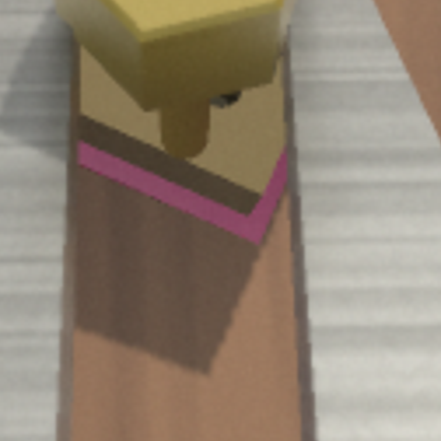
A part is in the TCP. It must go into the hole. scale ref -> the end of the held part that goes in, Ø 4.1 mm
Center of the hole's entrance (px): [221, 86]
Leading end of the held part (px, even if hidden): [184, 136]
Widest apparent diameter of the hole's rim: 44 px
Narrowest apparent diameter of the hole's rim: 43 px
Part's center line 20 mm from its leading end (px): [184, 79]
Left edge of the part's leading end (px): [166, 136]
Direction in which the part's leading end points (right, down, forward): [0.00, 0.34, 0.94]
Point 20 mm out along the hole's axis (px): [234, 50]

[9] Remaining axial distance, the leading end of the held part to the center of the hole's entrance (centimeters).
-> Can't tell exactly from nearly end-on: roughly 2.30 to 4.80 cm. A look from the side would settle it.
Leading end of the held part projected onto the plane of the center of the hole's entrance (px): [168, 186]
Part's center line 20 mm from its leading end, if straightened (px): [197, 99]

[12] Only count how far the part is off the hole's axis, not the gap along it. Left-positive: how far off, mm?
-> 5.3 mm

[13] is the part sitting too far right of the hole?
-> no

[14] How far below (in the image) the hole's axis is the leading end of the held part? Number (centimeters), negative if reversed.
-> +1.00

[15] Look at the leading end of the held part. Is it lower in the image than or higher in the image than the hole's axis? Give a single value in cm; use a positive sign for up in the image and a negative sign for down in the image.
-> -1.00

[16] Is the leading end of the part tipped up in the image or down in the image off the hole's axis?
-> Down

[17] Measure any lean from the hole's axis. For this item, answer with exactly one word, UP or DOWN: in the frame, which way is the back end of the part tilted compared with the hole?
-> UP
